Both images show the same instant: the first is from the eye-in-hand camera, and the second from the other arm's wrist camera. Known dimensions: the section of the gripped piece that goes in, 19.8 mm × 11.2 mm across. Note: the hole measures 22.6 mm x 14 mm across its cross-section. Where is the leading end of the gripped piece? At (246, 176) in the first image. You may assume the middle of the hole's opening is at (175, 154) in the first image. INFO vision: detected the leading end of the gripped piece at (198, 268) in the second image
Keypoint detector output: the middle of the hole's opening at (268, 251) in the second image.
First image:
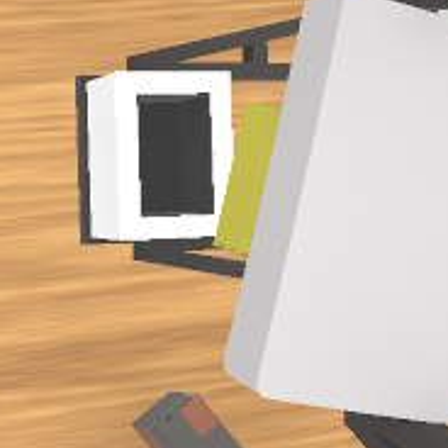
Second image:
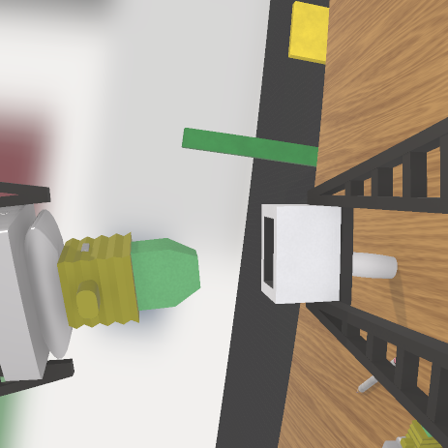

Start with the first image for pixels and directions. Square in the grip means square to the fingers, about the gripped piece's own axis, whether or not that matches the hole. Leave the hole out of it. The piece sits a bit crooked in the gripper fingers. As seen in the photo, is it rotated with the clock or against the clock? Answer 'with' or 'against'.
with
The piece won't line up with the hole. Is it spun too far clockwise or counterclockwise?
It's spun 14° too far clockwise.
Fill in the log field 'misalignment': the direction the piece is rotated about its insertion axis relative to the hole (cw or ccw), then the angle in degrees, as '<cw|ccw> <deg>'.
cw 14
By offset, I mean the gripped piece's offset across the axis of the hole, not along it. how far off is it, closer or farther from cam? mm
farther, 5 mm
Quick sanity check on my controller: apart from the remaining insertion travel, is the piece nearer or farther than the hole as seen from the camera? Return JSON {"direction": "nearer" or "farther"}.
{"direction": "farther"}
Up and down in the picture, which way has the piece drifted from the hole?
Down
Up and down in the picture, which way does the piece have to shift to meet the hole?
Up
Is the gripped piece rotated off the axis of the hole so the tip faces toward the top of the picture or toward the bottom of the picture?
Up
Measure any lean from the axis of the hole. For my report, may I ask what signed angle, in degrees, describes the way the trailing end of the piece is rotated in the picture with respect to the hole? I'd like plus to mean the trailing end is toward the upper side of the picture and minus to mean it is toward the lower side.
-6°
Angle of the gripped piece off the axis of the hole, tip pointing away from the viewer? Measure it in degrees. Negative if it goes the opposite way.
0
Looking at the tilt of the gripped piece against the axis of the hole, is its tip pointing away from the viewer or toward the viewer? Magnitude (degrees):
0°
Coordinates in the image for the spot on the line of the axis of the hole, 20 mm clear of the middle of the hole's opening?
(211, 150)
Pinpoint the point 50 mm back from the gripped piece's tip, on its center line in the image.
(375, 207)
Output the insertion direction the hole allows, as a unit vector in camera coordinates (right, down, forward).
[-0.25, 0.10, 0.96]
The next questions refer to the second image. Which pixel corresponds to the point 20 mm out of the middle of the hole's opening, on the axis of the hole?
(210, 252)
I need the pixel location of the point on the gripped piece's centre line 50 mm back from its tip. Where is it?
(46, 284)
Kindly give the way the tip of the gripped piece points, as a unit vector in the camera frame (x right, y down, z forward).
[0.99, -0.10, 0.10]
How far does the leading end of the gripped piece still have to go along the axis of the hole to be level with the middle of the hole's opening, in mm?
24 mm
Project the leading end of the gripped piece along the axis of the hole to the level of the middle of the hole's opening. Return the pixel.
(271, 267)
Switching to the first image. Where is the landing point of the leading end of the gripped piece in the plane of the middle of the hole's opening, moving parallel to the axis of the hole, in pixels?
(200, 178)
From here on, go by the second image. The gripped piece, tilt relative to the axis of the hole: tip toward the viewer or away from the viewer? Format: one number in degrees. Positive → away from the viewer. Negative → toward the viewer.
-1
